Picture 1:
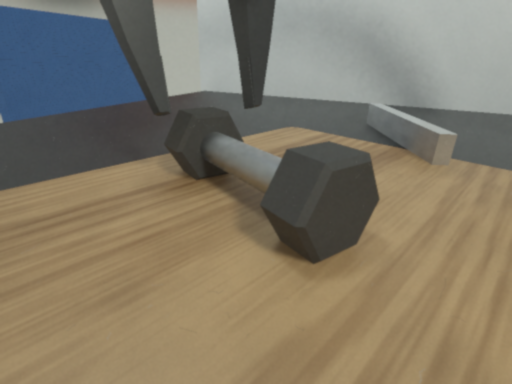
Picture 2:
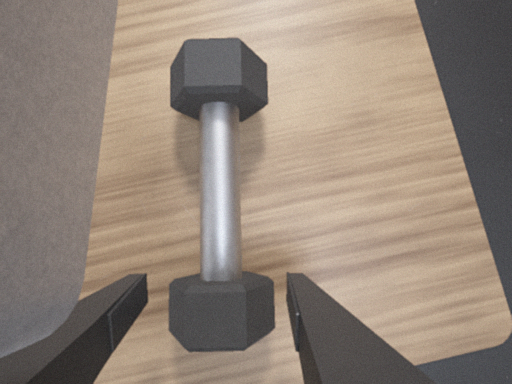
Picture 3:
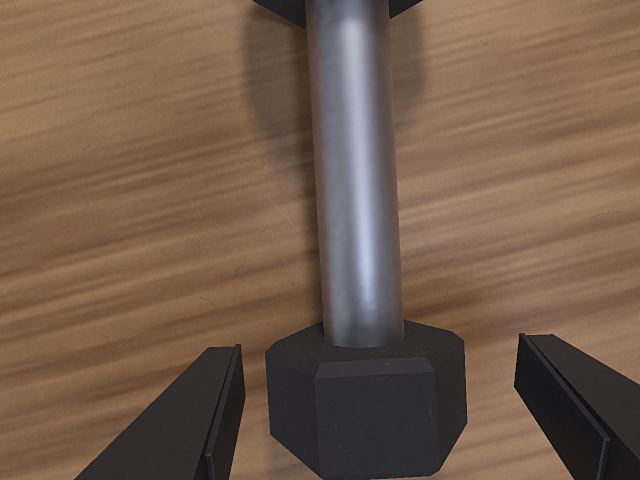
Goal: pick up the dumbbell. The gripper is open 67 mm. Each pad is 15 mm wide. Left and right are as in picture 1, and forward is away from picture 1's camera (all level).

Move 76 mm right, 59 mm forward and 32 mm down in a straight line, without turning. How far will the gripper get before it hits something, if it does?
About 18 mm
